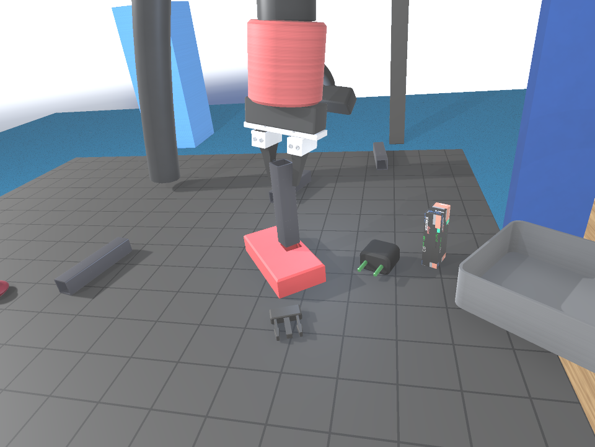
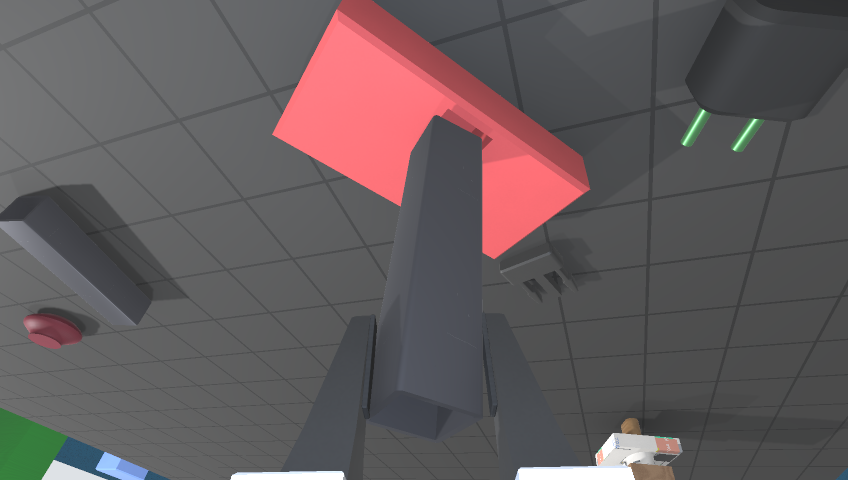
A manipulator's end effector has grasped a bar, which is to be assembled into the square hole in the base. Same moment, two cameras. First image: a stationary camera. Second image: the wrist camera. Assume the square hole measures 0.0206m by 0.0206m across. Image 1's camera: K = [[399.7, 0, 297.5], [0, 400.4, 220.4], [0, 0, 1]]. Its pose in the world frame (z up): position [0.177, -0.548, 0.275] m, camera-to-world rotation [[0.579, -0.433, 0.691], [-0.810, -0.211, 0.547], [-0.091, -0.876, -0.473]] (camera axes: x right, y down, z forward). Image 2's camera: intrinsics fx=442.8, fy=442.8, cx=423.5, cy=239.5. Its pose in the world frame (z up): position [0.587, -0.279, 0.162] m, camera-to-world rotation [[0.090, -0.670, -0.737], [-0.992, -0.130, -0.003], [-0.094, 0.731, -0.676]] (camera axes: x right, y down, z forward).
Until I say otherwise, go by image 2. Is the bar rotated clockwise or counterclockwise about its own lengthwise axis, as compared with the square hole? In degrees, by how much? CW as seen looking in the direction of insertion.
counterclockwise, 7 degrees
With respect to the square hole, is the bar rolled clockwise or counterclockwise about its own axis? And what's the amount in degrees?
counterclockwise, 7 degrees
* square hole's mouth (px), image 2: (453, 143)
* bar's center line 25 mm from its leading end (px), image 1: (287, 223)
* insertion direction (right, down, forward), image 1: [0.09, 0.88, 0.47]
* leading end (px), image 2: (445, 147)
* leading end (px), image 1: (289, 241)
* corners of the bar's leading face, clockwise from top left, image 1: (277, 241), (291, 235), (300, 242), (286, 247)
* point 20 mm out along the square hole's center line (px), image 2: (450, 177)
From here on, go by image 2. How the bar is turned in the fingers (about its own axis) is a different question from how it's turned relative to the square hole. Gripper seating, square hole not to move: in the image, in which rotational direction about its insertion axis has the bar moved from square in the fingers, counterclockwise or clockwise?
Clockwise
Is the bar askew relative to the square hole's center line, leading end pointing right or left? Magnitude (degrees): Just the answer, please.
0 degrees
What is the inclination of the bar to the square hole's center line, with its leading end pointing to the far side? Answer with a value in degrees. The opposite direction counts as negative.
1
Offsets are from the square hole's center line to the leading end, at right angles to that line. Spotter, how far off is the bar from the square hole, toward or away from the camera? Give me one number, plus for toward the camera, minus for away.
+0.7 mm
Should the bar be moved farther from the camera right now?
Yes
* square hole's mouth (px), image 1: (291, 245)
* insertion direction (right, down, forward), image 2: [0.09, -0.73, 0.68]
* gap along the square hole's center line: 4.0 mm
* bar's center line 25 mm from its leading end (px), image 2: (441, 191)
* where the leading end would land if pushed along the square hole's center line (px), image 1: (289, 244)
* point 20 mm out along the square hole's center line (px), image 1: (289, 230)
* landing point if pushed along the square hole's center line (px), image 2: (446, 141)
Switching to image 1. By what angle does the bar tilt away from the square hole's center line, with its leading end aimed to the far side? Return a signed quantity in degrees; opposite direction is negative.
-1
